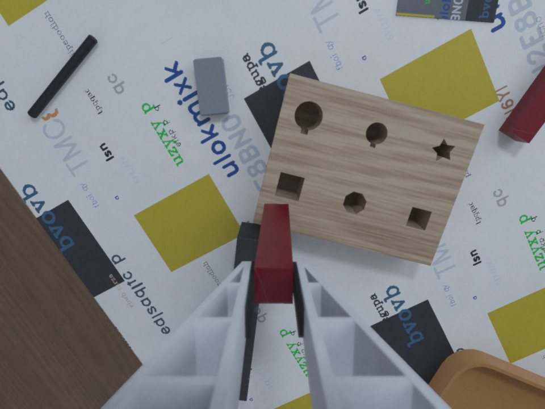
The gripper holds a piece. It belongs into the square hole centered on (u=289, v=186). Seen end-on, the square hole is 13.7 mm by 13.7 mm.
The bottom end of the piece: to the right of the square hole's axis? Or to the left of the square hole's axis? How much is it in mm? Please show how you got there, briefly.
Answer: Tip at x=276, y=215, square hole at x=289, y=186
Gap along the axis ≈ 10.7 mm
Pushed straight in, it lands at x=276, y=210
Its miss has a component of 13.0 px to the left
Scale that way ≈ 1.79 px/mm
Offset = 13.0 / 1.79 = 7.3 mm
=> left, 7.3 mm
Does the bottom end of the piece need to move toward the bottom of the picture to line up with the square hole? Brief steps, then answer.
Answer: Tip at x=276, y=215, square hole at x=289, y=186
Gap along the axis ≈ 10.7 mm
Pushed straight in, it lands at x=276, y=210
Its miss has a component of 23.3 px toward the bottom of the picture
Scale that way ≈ 1.74 px/mm
Offset = 23.3 / 1.74 = 13.4 mm
=> no
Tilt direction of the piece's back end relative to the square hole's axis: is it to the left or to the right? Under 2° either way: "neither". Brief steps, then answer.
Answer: Tip at x=276, y=215
50 mm back along its center line: x=275, y=249
If it were straight, that would be at x=275, y=249
The difference has a component of 0.8 px to the left
At about 2.42 px/mm, that's 0.8 / 2.42 = 0.3 mm
Its back end leans asin(0.3 / 50) = 0° that way
=> neither
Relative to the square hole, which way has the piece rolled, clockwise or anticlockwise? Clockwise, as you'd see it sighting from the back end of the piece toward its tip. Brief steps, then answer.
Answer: Across its tip, its midline runs from x=264, y=215 to x=288, y=215
Matched to the square hole, that would run from x=264, y=212 to x=288, y=218
So it's rolled about 14° anticlockwise
=> anticlockwise
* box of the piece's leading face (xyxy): [264, 203, 288, 226]
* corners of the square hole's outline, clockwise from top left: x=280, y=171, x=304, y=177, x=298, y=201, x=274, y=195
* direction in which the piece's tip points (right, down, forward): [0.02, -0.25, 0.97]
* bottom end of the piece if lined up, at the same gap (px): x=290, y=191
